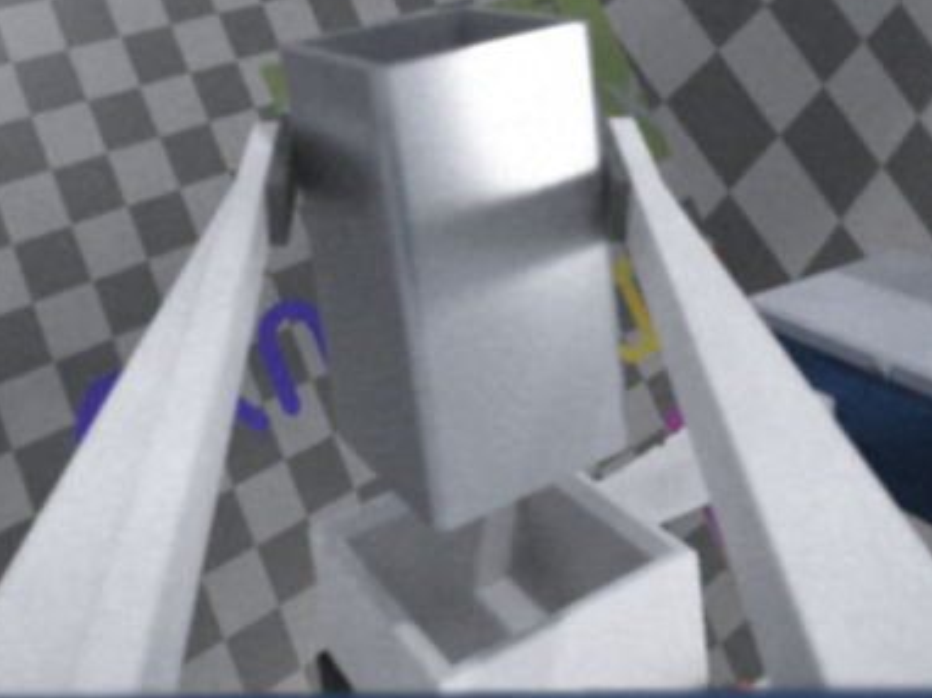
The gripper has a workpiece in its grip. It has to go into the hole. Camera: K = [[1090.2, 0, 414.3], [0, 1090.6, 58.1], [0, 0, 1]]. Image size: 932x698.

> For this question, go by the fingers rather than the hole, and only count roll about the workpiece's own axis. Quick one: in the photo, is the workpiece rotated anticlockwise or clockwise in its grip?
It's rotated anticlockwise in its grip.
